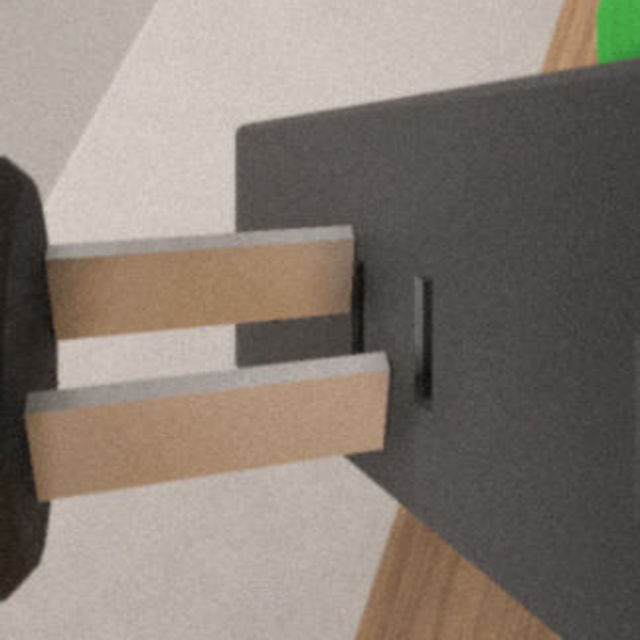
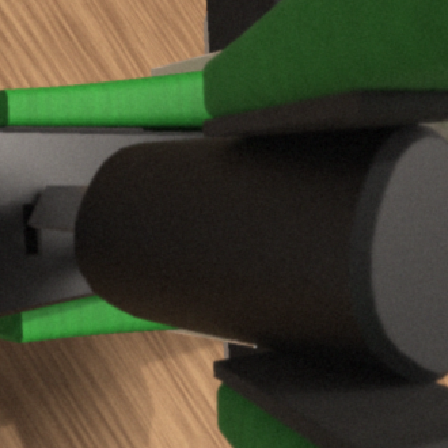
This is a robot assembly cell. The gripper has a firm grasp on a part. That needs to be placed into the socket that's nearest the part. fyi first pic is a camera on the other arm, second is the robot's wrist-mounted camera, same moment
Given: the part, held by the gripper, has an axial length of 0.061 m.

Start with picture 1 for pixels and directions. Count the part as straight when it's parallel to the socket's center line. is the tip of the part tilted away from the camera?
no
